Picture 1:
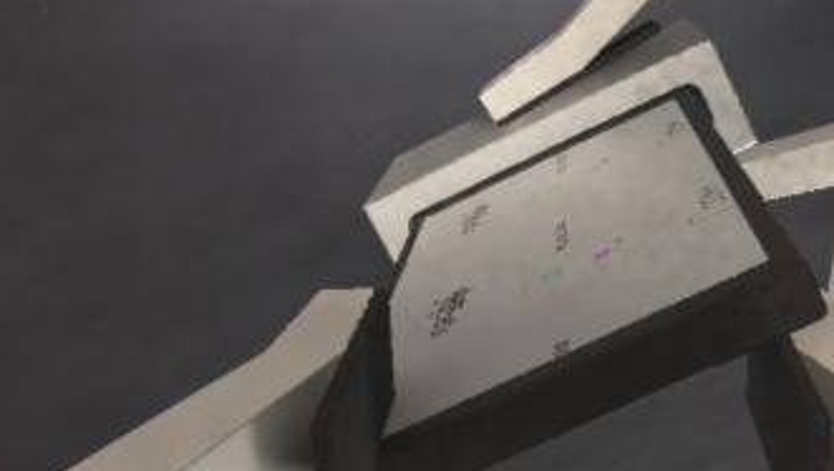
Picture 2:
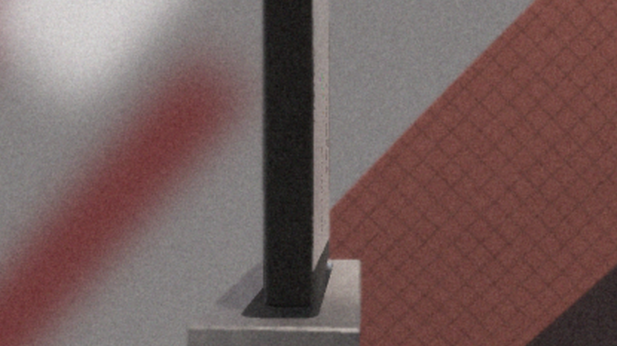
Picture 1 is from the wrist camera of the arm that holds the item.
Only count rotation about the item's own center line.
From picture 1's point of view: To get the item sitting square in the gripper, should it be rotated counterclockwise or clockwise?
Clockwise
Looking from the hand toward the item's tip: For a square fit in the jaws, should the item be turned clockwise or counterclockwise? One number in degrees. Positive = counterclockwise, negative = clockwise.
-25.6
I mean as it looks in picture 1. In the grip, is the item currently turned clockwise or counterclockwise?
Counterclockwise
